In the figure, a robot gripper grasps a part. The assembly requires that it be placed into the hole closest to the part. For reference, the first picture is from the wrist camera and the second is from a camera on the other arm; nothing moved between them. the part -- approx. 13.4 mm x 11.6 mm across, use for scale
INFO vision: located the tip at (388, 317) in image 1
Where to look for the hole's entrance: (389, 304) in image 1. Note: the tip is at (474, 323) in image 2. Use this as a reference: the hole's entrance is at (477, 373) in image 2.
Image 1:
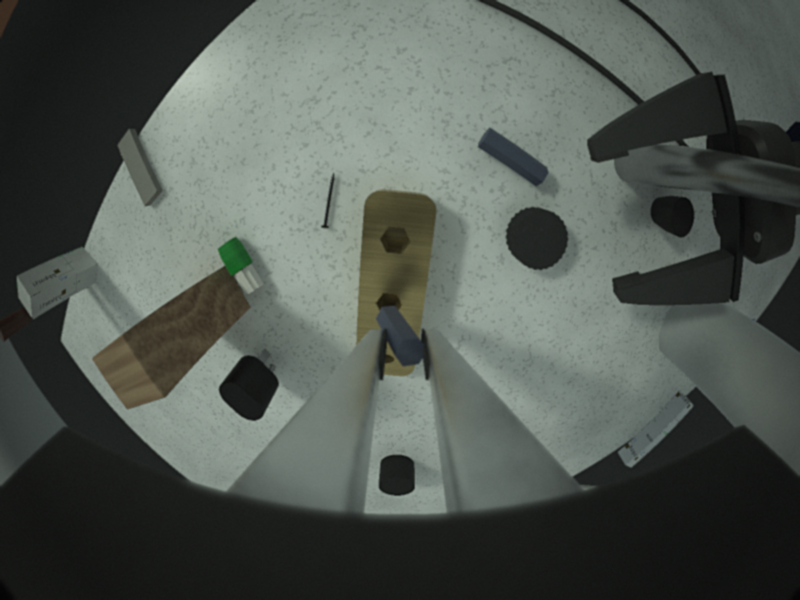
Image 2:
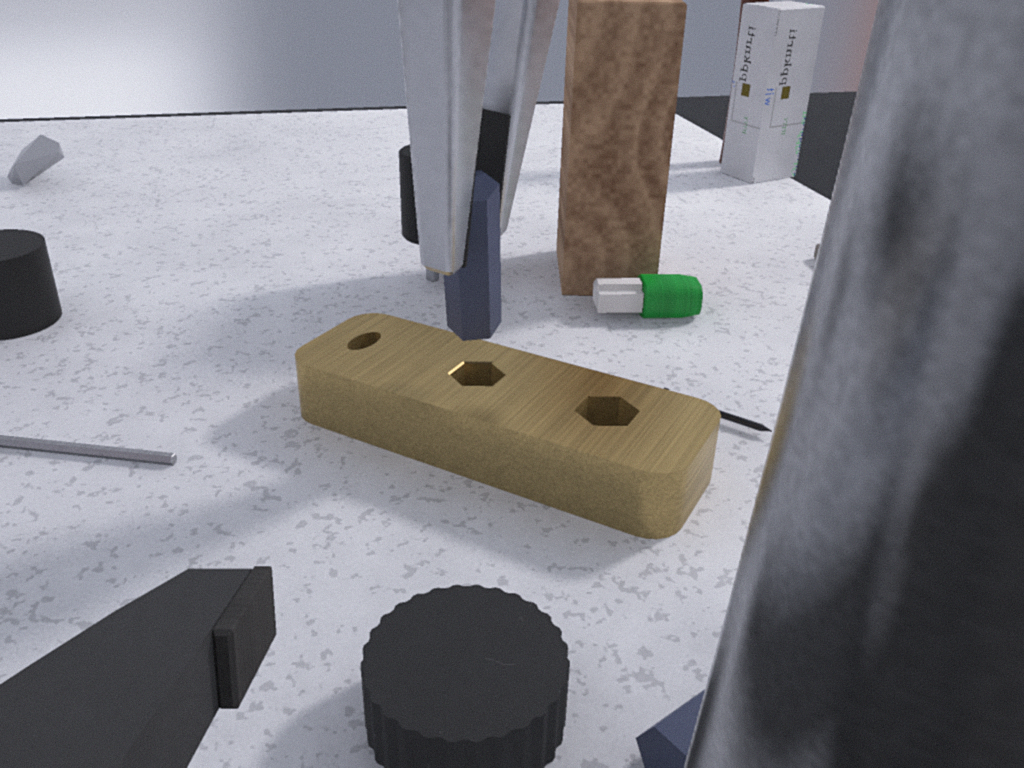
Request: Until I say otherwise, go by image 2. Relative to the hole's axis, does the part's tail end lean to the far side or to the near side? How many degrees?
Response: 16.3° to the near side
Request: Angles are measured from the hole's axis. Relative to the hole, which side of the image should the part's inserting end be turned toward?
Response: Left
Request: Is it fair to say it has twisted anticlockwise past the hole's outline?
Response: Yes
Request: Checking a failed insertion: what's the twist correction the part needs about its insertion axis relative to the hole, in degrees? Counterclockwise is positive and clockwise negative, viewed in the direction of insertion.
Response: -5.9°
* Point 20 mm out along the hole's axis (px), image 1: (386, 321)
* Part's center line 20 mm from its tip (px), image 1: (398, 332)
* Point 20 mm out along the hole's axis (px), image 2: (478, 301)
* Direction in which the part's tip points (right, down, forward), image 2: [0.01, 0.70, 0.71]
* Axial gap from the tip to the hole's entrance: 14.0 mm
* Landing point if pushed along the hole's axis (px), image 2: (474, 373)
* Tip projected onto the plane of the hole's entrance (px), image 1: (390, 305)
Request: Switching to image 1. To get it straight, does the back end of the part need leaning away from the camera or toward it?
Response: Away from the camera
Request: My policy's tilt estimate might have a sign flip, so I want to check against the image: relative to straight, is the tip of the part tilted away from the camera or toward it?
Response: The tip is tilted away from the camera.
